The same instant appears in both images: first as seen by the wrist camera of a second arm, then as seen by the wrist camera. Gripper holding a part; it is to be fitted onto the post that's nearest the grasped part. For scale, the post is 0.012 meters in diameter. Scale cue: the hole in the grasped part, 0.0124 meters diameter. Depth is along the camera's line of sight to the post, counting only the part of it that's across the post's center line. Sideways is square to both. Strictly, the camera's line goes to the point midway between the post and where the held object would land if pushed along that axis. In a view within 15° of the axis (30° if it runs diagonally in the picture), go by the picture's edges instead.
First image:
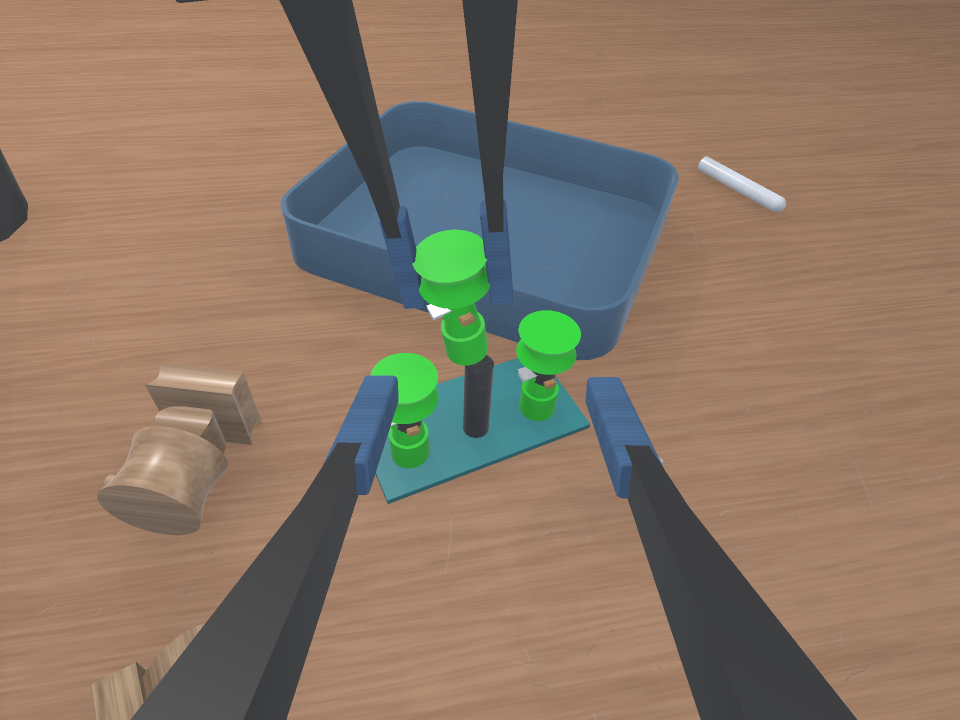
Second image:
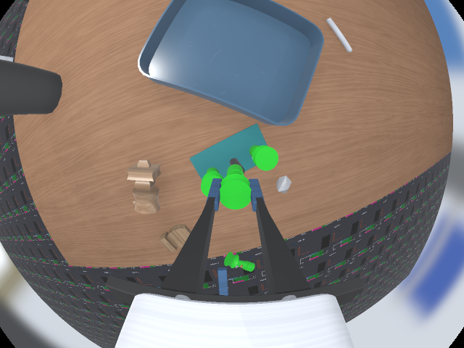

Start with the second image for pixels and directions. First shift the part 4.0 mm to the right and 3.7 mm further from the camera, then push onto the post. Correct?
Not yet. Tilt the part's rear end 9° to the right, pivoting on its leading end. Then make that move, and slide it straight on.
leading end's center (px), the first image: [467, 349]
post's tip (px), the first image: [479, 361]
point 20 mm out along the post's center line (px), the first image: [481, 325]
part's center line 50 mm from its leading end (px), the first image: [450, 256]
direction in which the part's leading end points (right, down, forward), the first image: [0.10, 0.61, 0.78]
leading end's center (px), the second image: [235, 171]
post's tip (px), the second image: [239, 171]
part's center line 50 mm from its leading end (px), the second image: [235, 195]
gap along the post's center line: 5.0 mm
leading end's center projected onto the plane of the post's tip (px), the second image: [234, 170]
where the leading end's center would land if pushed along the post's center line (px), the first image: [466, 357]
